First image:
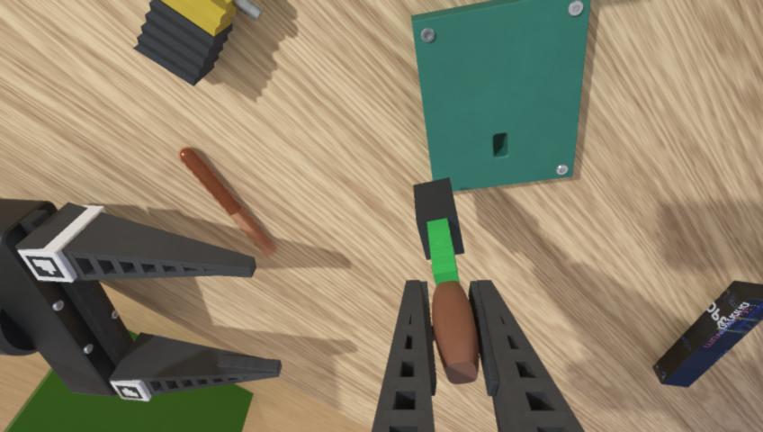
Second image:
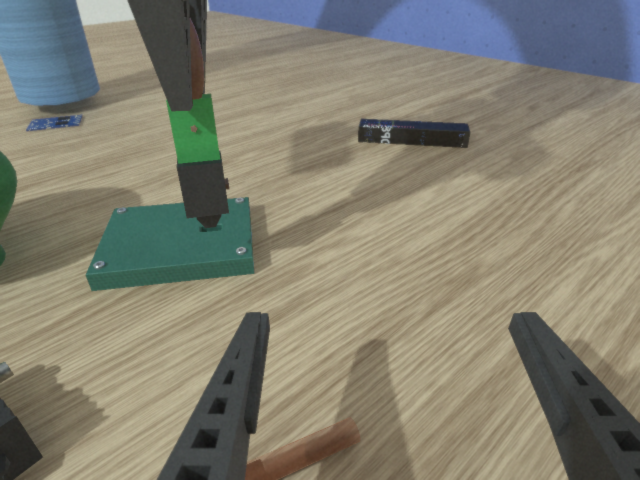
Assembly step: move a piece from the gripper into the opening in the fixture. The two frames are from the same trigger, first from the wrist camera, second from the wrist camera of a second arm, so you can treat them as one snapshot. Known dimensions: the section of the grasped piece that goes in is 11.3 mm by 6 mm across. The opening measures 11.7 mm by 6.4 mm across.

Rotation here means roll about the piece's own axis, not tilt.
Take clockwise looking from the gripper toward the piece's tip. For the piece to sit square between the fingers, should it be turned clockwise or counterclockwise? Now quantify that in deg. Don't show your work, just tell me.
clockwise, 14°
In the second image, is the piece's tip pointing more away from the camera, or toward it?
away
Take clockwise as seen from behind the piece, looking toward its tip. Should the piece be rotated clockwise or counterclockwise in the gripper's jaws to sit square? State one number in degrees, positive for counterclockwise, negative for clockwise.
-14
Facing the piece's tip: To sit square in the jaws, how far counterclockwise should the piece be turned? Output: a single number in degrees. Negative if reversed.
14
